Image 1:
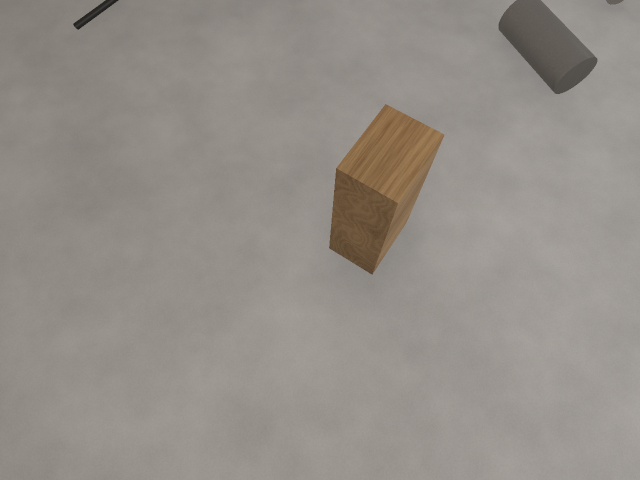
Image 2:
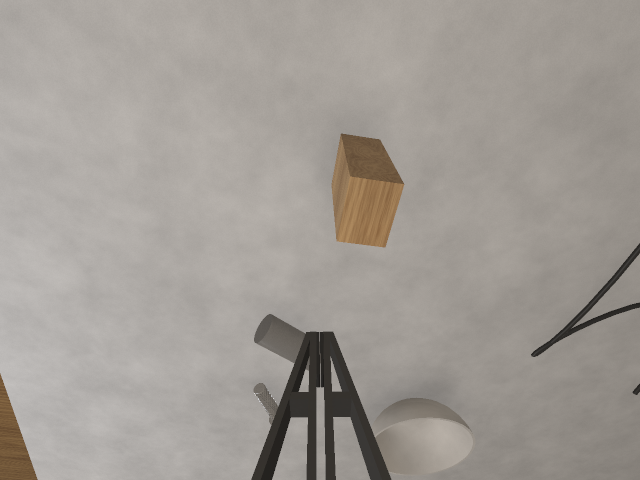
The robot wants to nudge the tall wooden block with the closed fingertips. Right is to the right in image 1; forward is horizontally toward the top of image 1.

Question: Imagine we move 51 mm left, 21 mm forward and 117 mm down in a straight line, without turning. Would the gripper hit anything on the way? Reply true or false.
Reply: true
